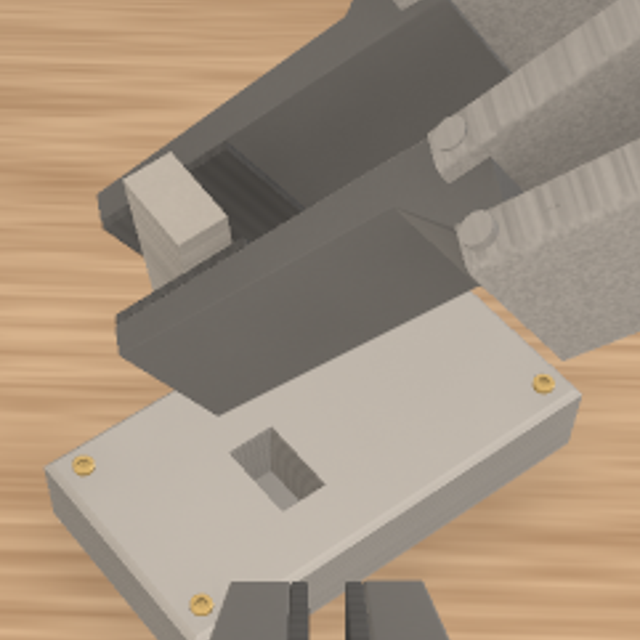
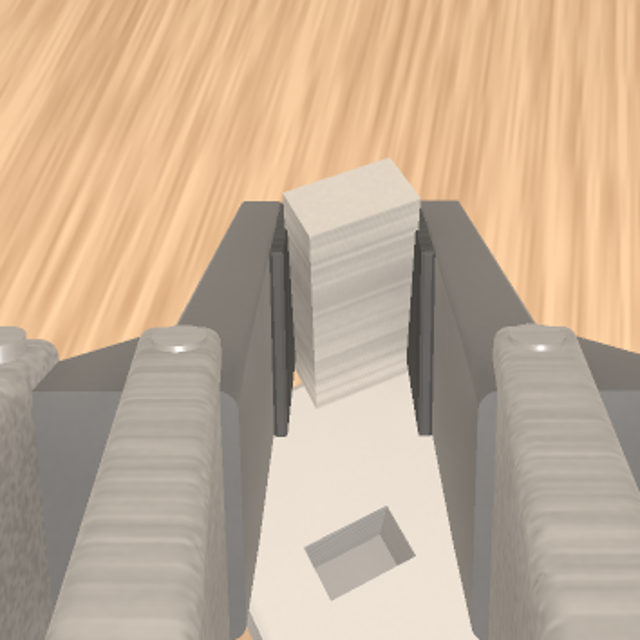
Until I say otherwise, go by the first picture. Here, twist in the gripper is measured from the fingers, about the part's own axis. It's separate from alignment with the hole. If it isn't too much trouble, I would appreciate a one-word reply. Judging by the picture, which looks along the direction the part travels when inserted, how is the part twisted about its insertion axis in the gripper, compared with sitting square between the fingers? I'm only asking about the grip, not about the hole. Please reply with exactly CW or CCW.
CCW
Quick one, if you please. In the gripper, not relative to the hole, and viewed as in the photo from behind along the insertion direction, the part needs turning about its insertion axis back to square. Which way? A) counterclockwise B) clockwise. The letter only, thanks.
B
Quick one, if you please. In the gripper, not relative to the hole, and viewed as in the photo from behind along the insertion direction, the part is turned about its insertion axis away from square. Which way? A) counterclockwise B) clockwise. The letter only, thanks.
A
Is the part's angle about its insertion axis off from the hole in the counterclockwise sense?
No.
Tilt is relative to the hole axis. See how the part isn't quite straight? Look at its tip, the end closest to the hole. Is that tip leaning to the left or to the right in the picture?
Right
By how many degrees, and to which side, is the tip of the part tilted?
6° to the right
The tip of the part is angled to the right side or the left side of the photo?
It is angled to the right side.
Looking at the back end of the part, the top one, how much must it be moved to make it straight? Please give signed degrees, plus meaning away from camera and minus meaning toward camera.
+4°
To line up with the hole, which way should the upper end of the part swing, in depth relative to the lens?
Away from the lens
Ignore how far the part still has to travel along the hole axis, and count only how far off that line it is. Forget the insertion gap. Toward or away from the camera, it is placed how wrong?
Too much toward the camera
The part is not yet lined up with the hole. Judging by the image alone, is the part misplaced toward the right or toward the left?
Toward the left
